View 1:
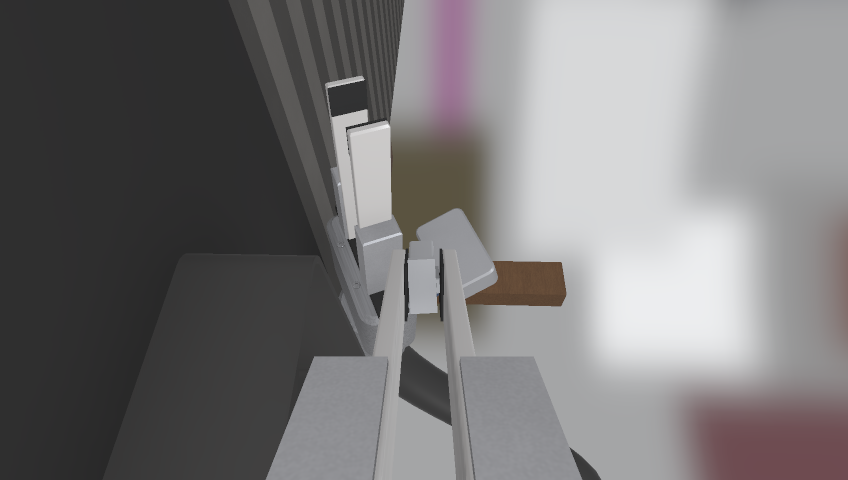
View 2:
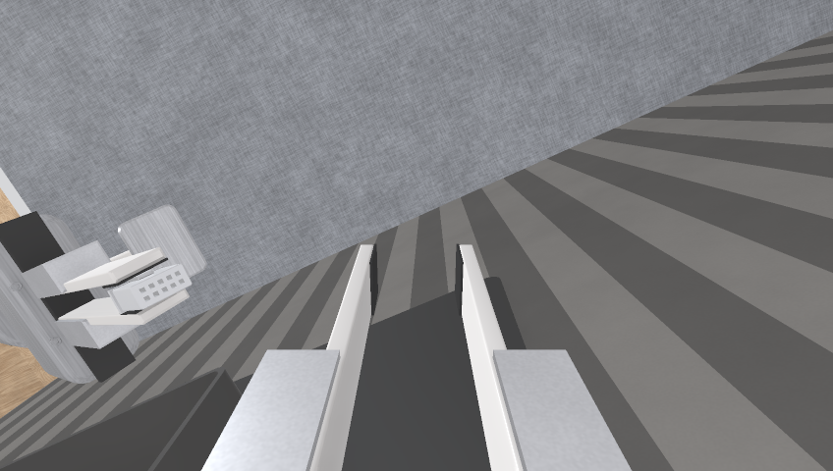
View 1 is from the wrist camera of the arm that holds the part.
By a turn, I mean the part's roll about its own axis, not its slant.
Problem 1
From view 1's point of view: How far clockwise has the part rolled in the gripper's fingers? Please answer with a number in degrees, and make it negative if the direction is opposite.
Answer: -3
